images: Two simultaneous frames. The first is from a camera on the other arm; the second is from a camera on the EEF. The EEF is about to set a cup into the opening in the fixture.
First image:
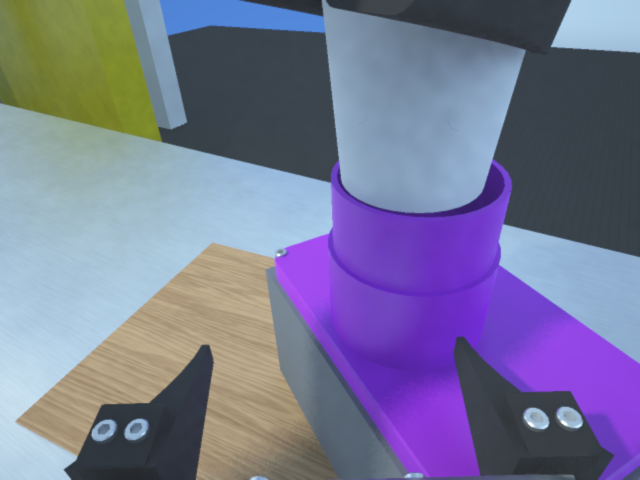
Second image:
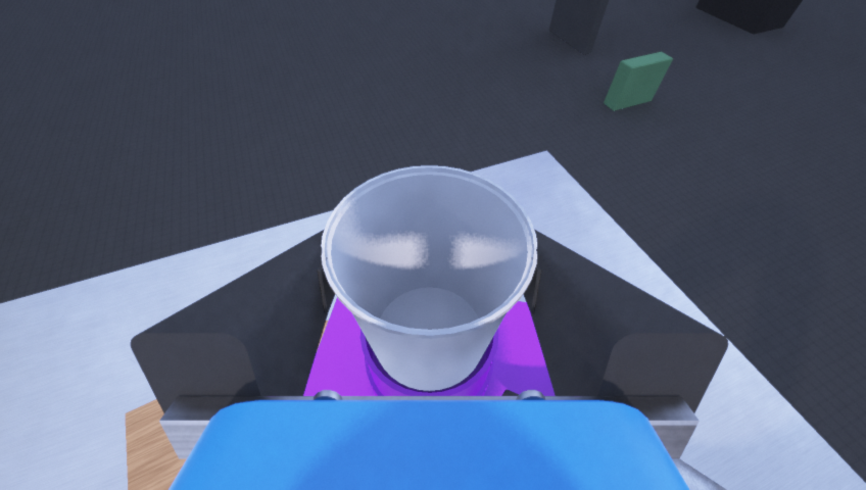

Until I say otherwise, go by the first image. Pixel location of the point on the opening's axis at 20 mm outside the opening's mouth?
[423, 120]
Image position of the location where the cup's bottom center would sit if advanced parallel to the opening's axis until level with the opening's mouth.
[410, 177]
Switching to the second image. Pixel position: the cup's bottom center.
[429, 333]
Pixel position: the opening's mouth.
[429, 326]
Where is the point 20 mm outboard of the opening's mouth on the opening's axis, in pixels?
[429, 305]
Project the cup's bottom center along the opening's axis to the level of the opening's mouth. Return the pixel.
[429, 334]
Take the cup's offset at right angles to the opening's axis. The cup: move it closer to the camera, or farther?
Farther
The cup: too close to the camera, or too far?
Too close
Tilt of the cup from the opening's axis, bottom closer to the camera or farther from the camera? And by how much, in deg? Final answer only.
closer, 0.2°
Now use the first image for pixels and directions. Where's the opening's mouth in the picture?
[418, 174]
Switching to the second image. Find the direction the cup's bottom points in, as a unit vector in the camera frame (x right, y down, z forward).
[0.00, 0.61, 0.79]
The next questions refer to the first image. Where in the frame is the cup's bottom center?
[410, 176]
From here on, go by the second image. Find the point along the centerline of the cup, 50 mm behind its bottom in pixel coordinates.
[429, 272]
